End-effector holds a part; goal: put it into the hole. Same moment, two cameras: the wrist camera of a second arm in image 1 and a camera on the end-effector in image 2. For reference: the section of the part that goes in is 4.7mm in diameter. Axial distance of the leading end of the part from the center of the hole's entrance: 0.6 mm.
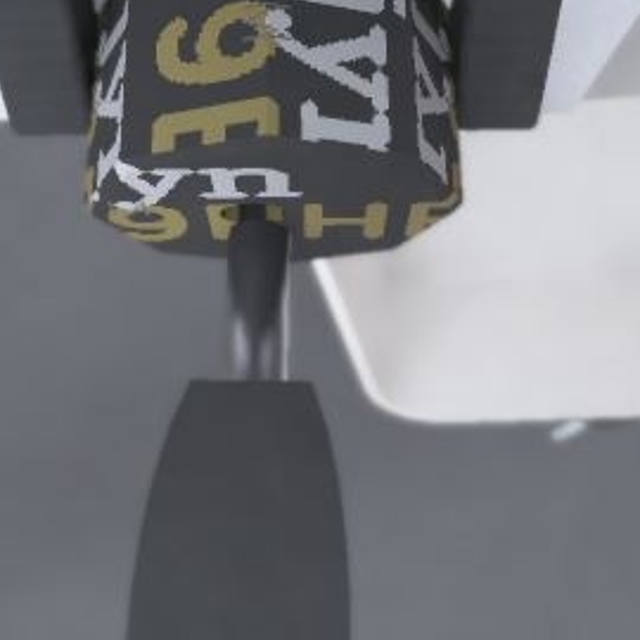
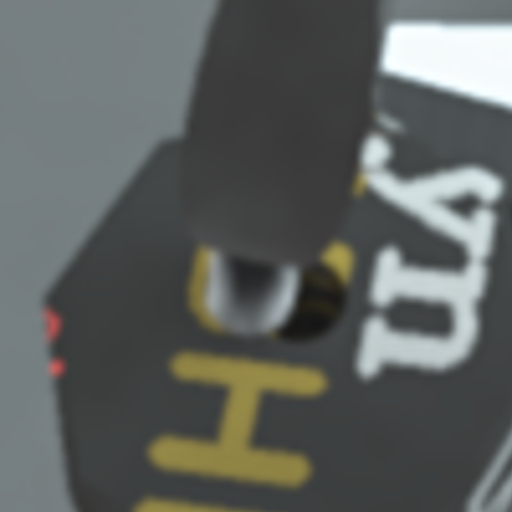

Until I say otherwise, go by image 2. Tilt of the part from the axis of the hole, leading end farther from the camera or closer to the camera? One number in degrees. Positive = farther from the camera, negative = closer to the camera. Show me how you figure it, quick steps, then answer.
Leading end at (248, 294)
20 mm back along its center line: (284, 112)
If it were straight, that would be at (207, 108)
The difference has a component of 19.1 px closer to the camera
At about 18.36 px/mm, that's 19.1 / 18.36 = 1.0 mm
Its back end leans asin(1.0 / 20) = 3° that way, so its leading end points farther from the camera
Answer: 3

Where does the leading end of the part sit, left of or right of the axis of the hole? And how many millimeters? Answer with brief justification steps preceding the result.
Leading end at (248, 294), hole at (302, 299)
Gap along the axis ≈ 0.6 mm
Pushed straight in, it lands at (249, 299)
Its miss has a component of 51.3 px left
Scale that way ≈ 18.67 px/mm
Offset = 51.3 / 18.67 = 2.7 mm
Answer: Left, 2.7 mm

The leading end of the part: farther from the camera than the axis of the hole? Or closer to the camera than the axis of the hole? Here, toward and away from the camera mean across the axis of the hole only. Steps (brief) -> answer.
Image 2: leading end at (248, 294), hole at (302, 299)
Image 1: leading end at (259, 232), hole at (252, 213)
Let g be the gap along the axis, d the offset away from image 2's camera, and s the offset to the right in image 2
s ≈ -2.7 mm
In image 2 it looks 0.9 mm out along the axis: 0.44 g + 0.9 d + 0.02 s = 0.9
In image 1 it looks 1.4 mm out along the axis: 0.95 g + 0.14 d - 0.28 s = 1.4
Solving: g = 0.6 mm, d = 0.8 mm
Answer: Farther

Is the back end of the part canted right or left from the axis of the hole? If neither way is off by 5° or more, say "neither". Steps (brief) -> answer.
Leading end at (248, 294)
20 mm back along its center line: (284, 112)
If it were straight, that would be at (207, 108)
The difference has a component of 74.7 px right
At about 20.7 px/mm, that's 74.7 / 20.7 = 3.6 mm
Its back end leans asin(3.6 / 20) = 10° that way, so its leading end points left
Answer: Right
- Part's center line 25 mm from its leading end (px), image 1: (244, 581)
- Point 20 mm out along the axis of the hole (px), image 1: (250, 500)
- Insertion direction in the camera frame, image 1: [-0.01, -0.91, 0.42]
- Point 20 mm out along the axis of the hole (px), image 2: (266, 114)
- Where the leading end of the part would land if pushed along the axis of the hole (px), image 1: (259, 225)

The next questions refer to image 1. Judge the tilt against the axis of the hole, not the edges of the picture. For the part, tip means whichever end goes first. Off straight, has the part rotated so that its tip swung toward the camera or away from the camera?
Away from the camera

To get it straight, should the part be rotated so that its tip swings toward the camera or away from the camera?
Toward the camera
